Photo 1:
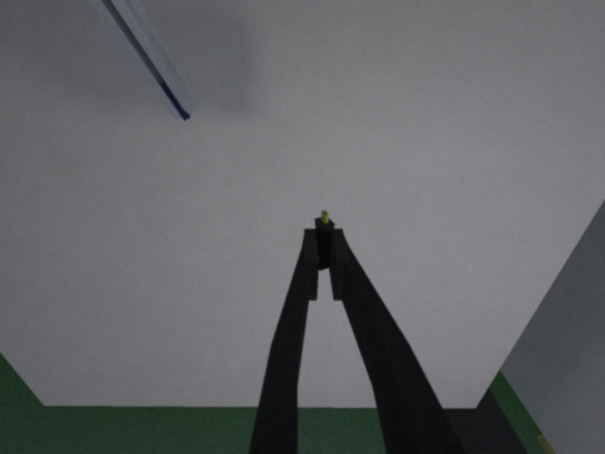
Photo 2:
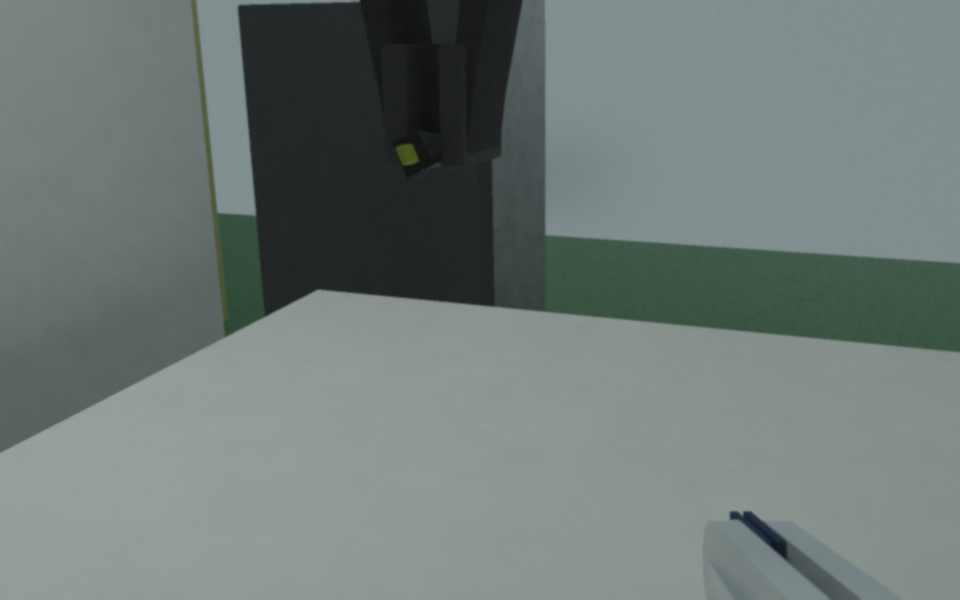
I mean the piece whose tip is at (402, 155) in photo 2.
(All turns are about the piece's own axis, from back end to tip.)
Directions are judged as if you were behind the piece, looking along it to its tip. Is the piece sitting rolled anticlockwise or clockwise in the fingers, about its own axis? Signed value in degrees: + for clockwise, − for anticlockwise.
25

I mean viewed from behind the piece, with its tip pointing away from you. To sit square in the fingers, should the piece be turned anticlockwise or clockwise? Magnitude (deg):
25° anticlockwise

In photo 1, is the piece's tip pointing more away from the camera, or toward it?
Toward

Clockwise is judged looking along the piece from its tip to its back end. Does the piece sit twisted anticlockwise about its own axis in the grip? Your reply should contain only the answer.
Yes

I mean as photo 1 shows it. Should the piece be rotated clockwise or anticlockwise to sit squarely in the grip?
Clockwise
